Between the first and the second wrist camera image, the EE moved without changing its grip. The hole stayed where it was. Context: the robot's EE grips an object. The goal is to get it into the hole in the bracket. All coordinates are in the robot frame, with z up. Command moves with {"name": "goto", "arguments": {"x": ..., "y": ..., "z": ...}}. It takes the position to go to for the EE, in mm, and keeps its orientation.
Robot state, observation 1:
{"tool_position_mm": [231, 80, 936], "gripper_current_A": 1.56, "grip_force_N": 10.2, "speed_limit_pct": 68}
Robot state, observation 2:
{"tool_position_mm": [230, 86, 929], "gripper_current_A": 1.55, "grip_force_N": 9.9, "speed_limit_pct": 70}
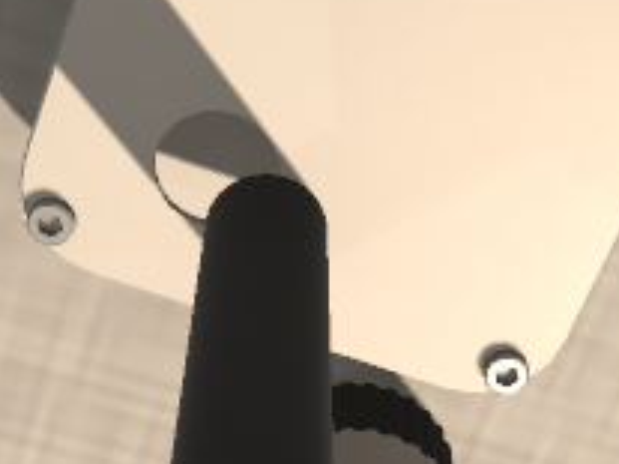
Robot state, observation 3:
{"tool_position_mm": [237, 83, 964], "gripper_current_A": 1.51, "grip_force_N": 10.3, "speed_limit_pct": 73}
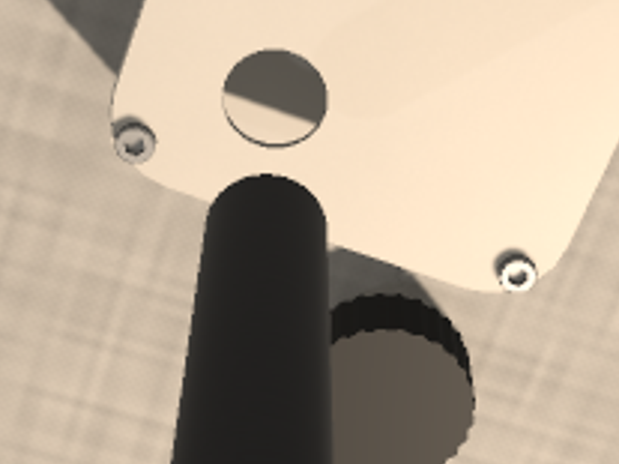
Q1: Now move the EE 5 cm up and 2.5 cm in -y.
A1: {"name": "goto", "arguments": {"x": 237, "y": 58, "z": 1014}}
